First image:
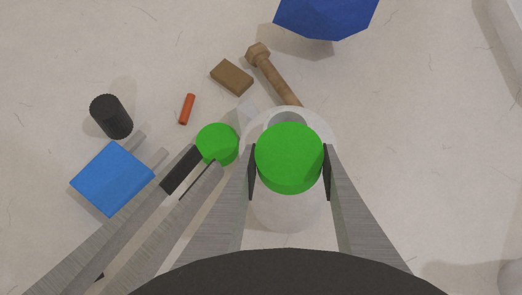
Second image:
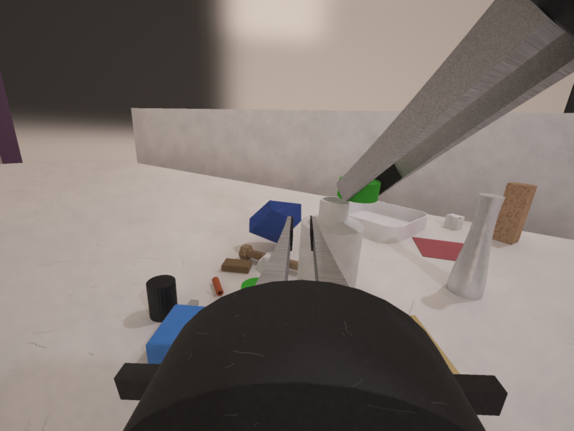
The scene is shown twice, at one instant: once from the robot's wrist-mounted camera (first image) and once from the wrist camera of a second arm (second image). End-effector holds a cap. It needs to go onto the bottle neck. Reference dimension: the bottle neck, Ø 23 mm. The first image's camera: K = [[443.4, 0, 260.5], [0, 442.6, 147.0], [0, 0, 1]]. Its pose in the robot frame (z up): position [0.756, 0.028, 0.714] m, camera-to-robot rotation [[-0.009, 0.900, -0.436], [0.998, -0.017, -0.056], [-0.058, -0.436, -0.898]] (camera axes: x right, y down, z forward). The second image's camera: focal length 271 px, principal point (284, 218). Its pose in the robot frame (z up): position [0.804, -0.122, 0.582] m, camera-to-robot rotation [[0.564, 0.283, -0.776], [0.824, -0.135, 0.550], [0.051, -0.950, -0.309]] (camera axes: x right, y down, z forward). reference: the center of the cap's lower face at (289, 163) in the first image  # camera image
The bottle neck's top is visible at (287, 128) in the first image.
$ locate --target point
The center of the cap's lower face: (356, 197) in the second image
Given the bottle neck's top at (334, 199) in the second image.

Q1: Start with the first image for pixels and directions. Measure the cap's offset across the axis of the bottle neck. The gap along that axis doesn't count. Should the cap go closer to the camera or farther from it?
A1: Farther
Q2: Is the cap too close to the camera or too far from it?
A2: Too close
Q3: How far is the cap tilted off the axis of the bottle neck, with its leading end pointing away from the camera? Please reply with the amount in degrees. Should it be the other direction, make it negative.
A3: 2
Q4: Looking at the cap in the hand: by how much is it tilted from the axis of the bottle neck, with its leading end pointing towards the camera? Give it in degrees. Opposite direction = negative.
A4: -2
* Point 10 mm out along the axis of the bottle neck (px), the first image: (287, 118)
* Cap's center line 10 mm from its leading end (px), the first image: (289, 155)
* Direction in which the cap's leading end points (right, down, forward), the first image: [0.06, 0.40, 0.92]
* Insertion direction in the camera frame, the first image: [0.06, 0.44, 0.90]
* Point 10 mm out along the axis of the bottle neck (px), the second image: (336, 186)
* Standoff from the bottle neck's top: 6.3 mm
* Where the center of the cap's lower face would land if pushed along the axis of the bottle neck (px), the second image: (355, 206)
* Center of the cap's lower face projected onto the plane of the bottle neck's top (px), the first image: (289, 169)
